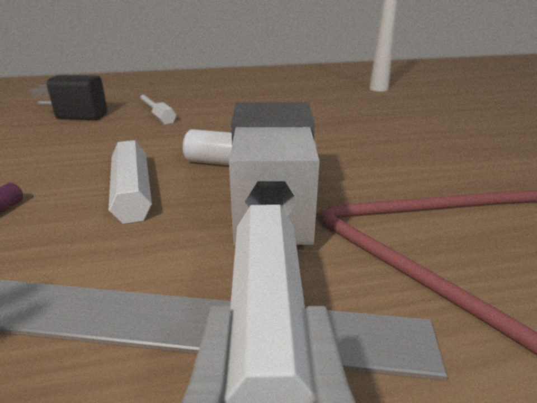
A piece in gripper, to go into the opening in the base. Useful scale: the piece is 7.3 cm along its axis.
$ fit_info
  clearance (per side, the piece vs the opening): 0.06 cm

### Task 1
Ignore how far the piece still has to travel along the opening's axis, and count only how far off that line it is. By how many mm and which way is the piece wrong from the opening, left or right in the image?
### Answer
2 mm left
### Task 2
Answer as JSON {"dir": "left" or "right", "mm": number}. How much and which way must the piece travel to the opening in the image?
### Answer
{"dir": "right", "mm": 2}
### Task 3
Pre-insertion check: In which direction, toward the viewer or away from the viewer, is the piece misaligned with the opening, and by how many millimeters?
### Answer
Toward the viewer, 2 mm
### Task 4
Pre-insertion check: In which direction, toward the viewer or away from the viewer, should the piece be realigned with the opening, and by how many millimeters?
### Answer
Away from the viewer, 2 mm
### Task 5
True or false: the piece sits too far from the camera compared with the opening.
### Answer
False
